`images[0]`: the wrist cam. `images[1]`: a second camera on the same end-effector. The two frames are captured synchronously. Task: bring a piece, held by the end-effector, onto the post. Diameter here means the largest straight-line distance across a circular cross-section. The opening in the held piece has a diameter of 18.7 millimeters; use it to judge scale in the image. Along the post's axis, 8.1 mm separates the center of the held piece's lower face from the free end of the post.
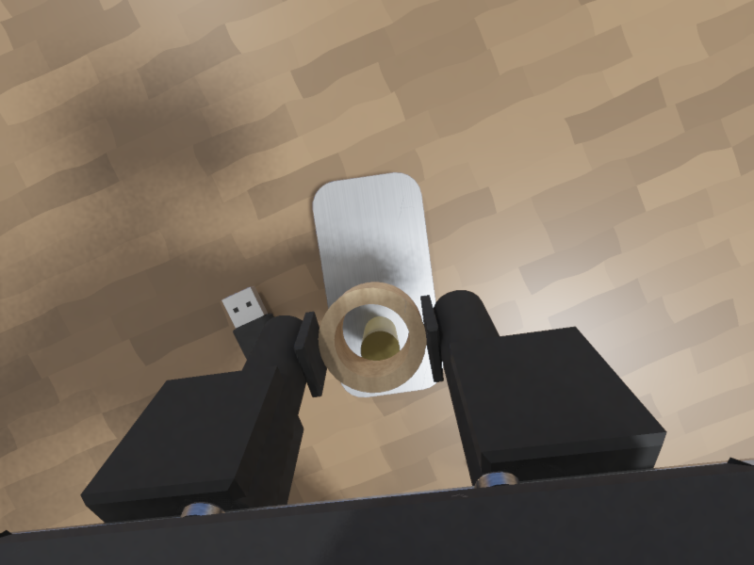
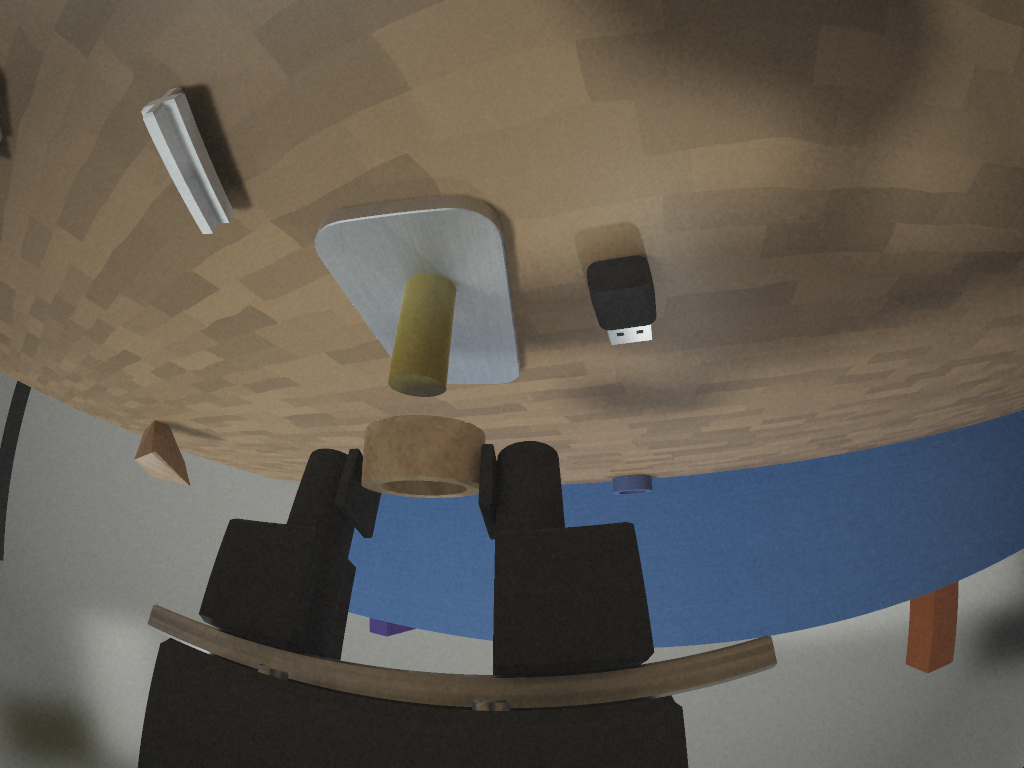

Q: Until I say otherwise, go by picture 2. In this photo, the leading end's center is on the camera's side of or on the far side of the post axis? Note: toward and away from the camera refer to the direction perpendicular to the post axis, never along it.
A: far side
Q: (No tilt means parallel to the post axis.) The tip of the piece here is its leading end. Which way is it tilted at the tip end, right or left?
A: left
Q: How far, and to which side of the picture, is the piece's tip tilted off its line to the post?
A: 3° to the left
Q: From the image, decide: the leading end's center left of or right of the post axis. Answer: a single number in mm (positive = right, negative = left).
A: 3
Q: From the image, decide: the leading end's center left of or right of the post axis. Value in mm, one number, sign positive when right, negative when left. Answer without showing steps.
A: 3
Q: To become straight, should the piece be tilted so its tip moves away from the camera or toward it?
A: It should be tilted so its tip moves toward the camera.
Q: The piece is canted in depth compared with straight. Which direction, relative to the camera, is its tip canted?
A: Away from the camera
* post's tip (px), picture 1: (380, 350)
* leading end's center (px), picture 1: (375, 328)
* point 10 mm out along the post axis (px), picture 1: (380, 360)
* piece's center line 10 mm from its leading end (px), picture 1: (372, 339)
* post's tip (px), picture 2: (417, 386)
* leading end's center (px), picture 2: (425, 435)
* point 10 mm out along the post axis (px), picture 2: (411, 433)
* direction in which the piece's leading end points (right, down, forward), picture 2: [-0.04, -0.91, 0.42]
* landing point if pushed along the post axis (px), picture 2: (428, 400)
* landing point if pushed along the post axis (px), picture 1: (375, 322)
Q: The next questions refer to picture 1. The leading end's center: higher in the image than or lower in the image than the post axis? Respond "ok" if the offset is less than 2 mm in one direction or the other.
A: higher
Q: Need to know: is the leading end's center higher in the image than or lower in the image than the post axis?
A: higher
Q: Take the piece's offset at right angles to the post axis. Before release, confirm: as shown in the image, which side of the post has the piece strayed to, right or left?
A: Left
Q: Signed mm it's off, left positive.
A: 1 mm
